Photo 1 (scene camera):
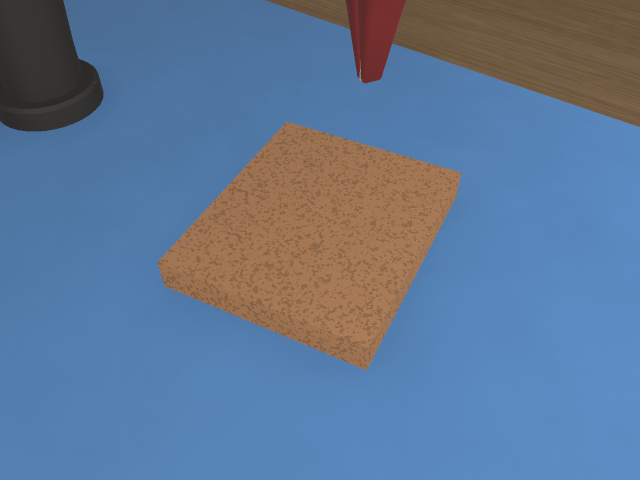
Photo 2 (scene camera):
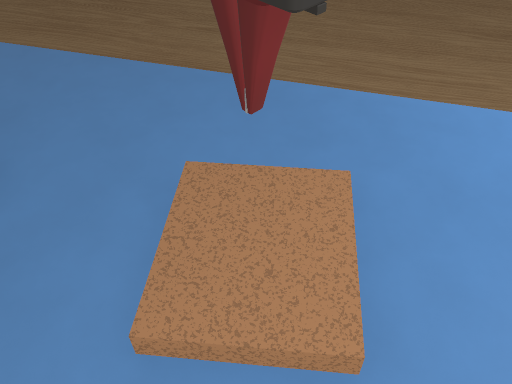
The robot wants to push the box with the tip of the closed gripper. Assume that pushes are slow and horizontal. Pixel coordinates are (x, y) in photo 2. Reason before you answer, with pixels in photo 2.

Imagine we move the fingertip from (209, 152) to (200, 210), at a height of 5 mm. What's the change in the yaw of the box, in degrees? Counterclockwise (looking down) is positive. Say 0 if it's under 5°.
Center of mass: (257, 249)
Looking along the push, its line passes 47 mm right of the center of mass.
Pushing on the right turns it counterclockwise.
Answer: 15
